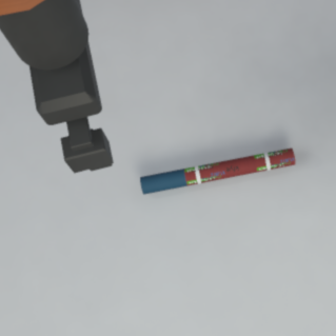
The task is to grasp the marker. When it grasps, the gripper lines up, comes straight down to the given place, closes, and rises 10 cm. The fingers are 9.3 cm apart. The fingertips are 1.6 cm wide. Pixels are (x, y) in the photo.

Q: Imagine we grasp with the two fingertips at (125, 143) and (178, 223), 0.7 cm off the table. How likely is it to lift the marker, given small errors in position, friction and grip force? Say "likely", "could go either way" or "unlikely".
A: could go either way
